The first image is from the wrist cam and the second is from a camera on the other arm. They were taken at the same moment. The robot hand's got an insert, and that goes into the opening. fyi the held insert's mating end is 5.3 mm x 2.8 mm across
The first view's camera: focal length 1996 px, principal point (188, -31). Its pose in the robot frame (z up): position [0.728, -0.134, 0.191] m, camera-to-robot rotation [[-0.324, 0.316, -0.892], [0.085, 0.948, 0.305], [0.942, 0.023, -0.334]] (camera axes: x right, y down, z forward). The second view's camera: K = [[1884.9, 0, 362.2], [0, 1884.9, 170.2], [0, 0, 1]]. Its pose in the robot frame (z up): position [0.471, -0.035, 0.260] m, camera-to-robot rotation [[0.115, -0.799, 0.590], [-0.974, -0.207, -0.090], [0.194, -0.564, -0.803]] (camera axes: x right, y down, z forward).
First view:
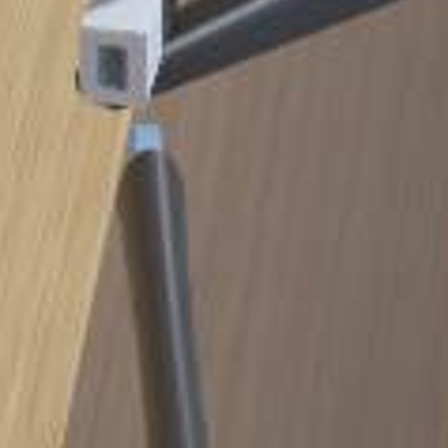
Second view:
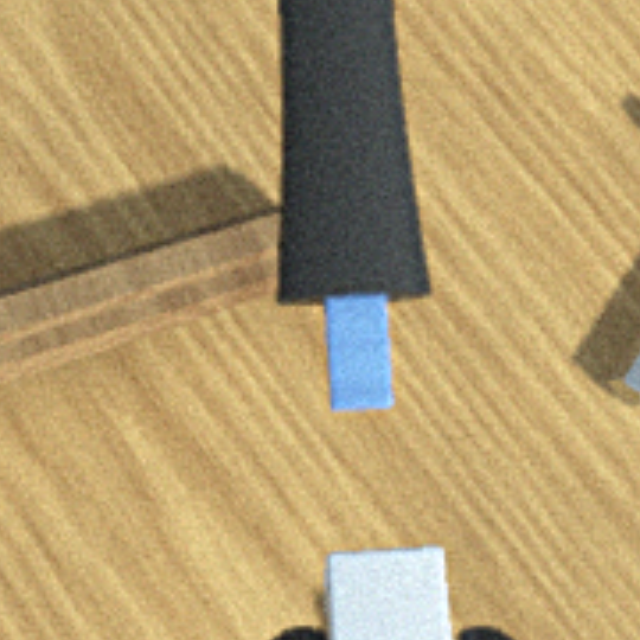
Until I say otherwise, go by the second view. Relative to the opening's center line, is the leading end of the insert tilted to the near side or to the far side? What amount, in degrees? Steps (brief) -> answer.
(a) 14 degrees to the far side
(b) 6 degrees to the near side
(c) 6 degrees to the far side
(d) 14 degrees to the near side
Leading end at (361, 408)
30 mm back along its center line: (340, 71)
If it were straight, that would be at (338, 101)
The difference has a component of 37.6 px to the near side
At about 5.22 px/mm, that's 37.6 / 5.22 = 7.2 mm
Its tail end leans asin(7.2 / 30) = 14° that way, so its leading end points to the far side
Answer: a
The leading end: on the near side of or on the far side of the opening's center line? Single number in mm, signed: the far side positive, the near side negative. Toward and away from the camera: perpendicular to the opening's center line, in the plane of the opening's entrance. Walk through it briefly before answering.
The second view: leading end at (361, 408), opening at (381, 558)
The first view: leading end at (145, 146), opening at (112, 68)
Let g be the gap along the axis, d the offset away from the second view's camera, and s the offset to the right in the second view
s ≈ -0.8 mm
In the second view it looks 12.7 mm out along the axis: 0.97 g - 0.24 d = 12.7
In the first view it looks 5.8 mm across the axis (right is positive): -0.98 d - 0.21 s = 5.8
Solving: g = 11.7 mm, d = -5.7 mm
Answer: -5.7
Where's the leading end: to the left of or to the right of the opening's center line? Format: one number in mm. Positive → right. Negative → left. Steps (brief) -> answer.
Leading end at (361, 408), opening at (381, 558)
Gap along the axis ≈ 11.7 mm
Pushed straight in, it lands at (371, 542)
Its miss has a component of 9.1 px left
Scale that way ≈ 11.81 px/mm
Offset = 9.1 / 11.81 = 0.8 mm
Answer: -0.8
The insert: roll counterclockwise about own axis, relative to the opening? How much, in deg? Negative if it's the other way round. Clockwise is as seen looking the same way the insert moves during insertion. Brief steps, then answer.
Across its leading end, its midline runs from (330, 410) to (392, 407)
Matched to the opening, that would run from (330, 410) to (392, 407)
So it's rolled about 0°
Answer: 0
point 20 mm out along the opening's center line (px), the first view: (74, 179)
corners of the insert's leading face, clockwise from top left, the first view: (131, 126), (158, 124), (158, 165), (131, 167)
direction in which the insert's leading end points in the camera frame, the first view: [-0.08, -0.52, 0.85]
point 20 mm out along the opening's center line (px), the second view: (365, 341)
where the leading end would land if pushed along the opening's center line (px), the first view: (164, 83)
